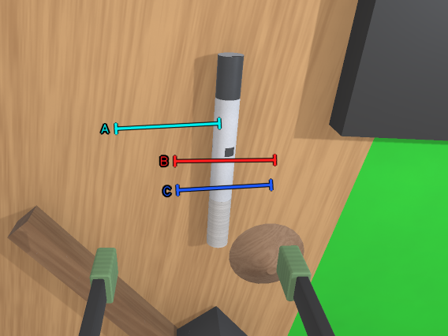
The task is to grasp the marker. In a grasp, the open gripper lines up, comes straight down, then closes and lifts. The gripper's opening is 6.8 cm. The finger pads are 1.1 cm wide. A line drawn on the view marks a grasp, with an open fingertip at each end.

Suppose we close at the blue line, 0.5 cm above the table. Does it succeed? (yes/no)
yes
